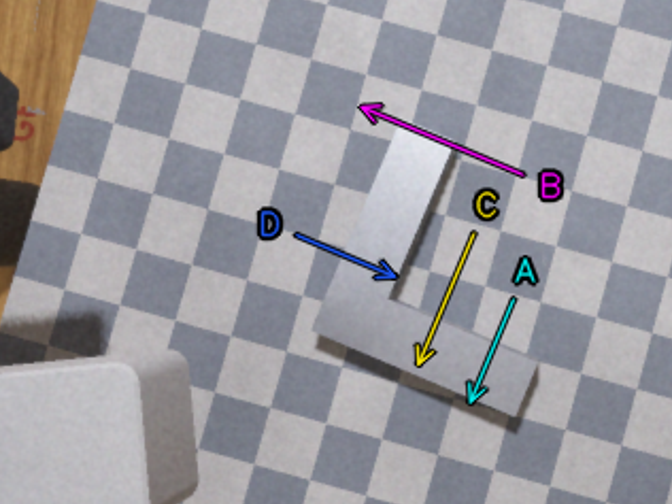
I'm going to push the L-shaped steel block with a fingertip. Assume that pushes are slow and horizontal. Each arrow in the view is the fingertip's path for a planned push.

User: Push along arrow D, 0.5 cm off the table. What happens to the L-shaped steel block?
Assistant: It slides along with almost no turn.
